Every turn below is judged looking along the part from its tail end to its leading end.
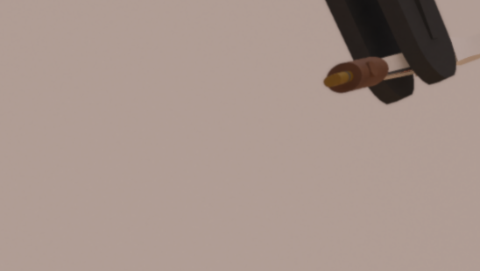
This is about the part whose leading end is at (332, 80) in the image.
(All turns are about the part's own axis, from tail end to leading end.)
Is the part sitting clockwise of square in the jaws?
no
